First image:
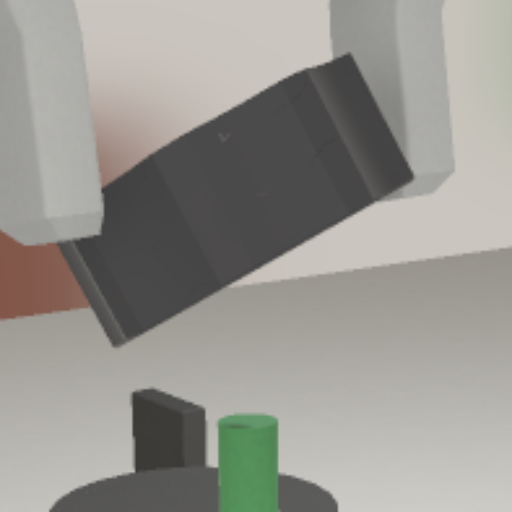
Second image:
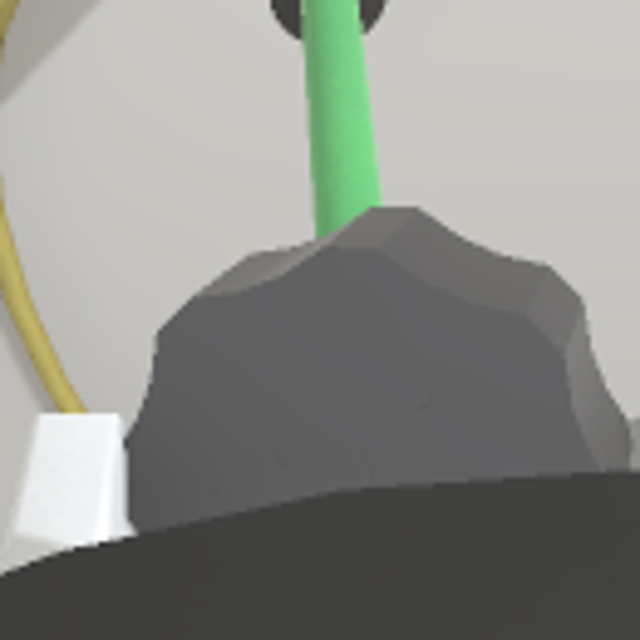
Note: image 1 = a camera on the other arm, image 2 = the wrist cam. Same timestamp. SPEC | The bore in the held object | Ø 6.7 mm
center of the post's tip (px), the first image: [247, 421]
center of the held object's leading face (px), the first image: [261, 266]
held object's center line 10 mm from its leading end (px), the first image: [215, 179]
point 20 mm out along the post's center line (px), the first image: [244, 228]
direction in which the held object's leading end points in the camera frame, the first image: [0.49, 0.87, 0.11]
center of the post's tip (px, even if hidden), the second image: [356, 302]
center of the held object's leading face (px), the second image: [396, 432]
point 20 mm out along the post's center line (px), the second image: [371, 472]
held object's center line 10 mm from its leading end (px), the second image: [365, 481]
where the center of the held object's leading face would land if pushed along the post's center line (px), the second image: [381, 301]
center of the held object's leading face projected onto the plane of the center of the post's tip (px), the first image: [263, 417]
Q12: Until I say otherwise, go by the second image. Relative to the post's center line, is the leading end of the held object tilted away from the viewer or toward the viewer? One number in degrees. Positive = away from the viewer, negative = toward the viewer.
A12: +25.3
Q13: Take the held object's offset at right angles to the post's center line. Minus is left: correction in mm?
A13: -2.1 mm
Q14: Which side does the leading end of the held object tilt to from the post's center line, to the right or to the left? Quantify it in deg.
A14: right, 14.5°
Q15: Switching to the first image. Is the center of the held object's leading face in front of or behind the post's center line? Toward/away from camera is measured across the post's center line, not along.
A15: behind
